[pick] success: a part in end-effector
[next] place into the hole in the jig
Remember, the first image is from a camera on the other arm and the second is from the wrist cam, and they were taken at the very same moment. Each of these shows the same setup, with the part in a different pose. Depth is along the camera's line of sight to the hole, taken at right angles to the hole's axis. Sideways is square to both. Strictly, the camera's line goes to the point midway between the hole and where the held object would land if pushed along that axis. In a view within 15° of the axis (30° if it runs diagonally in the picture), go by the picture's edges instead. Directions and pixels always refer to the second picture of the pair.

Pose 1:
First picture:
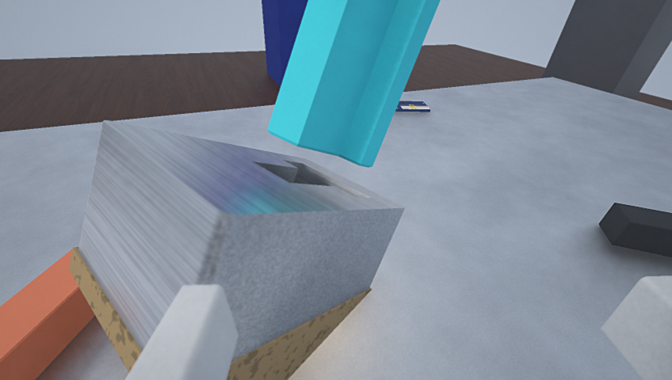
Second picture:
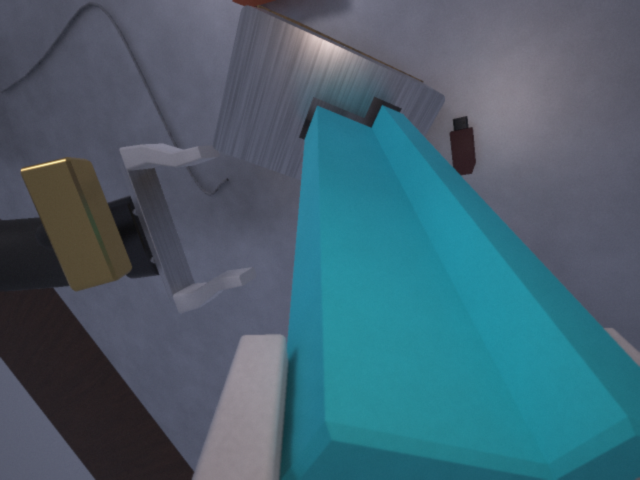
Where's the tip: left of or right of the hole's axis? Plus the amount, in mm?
Right, 1.0 mm
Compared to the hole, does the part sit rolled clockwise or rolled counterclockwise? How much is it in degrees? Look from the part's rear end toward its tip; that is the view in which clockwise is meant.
0°

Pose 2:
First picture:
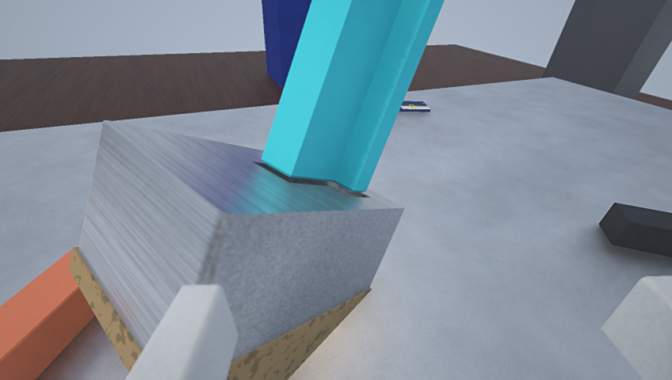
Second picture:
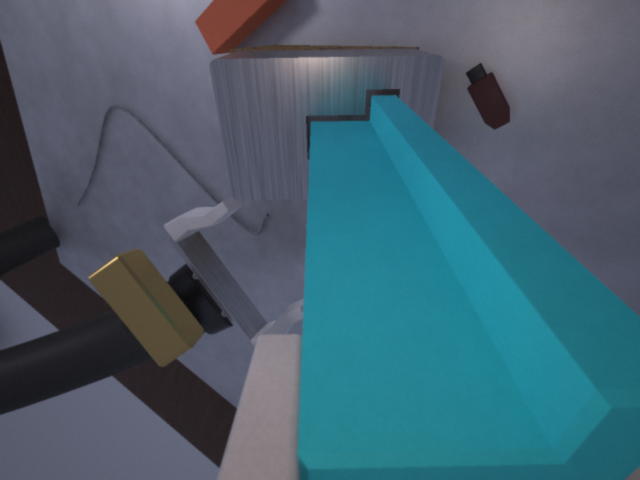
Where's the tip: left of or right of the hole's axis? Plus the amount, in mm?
0.0 mm
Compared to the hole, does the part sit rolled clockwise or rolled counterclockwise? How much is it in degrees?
0°
